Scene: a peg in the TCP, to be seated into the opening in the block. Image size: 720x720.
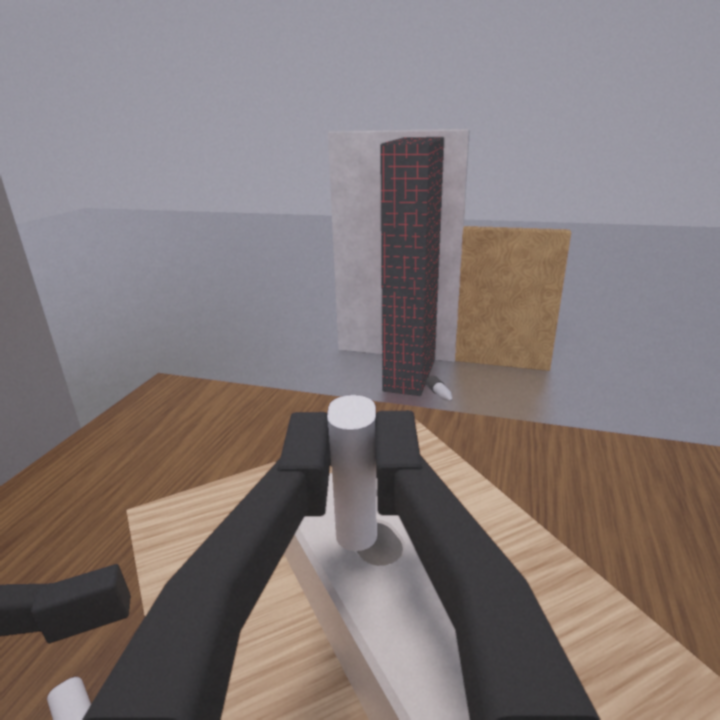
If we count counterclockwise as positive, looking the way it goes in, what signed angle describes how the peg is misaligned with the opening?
-29°

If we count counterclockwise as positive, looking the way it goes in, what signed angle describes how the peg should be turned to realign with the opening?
29°

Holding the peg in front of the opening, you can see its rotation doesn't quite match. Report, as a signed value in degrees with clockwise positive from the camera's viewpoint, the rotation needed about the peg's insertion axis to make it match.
-29 degrees

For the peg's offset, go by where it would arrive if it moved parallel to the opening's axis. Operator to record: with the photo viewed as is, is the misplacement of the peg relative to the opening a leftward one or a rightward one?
Leftward

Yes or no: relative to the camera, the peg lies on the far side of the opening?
No

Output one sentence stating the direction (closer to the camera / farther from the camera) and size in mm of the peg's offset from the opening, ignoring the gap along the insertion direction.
The peg is 3 mm closer to the camera.
